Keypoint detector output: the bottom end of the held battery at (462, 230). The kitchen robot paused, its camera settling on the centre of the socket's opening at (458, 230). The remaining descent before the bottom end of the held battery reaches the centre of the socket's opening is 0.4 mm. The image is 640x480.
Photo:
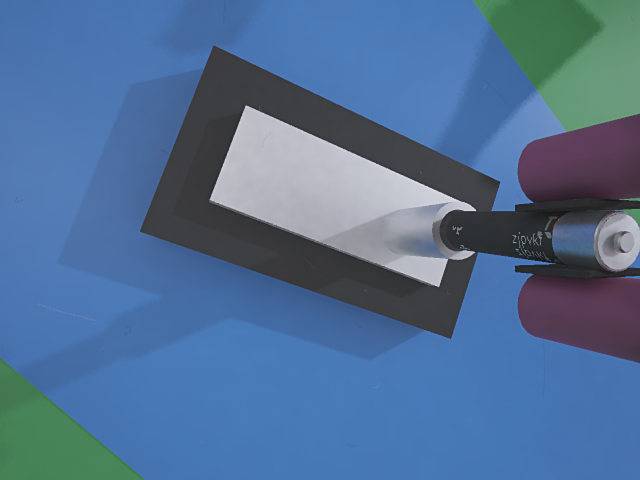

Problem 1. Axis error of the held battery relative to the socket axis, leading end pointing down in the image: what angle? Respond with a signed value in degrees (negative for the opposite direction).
-4
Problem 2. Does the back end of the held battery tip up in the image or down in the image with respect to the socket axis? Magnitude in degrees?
Down, 4°
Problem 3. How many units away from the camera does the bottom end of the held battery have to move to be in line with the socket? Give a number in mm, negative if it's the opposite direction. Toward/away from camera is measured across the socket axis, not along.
-1.2
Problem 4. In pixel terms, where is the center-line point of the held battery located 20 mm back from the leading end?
(516, 234)
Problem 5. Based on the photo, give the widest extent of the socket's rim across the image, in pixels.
42 px
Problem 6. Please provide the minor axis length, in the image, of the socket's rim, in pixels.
36 px
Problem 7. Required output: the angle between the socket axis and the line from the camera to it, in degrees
34°
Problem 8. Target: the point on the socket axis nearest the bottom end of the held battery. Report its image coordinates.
(459, 230)
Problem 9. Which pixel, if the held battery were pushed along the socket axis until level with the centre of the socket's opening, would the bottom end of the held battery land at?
(461, 230)
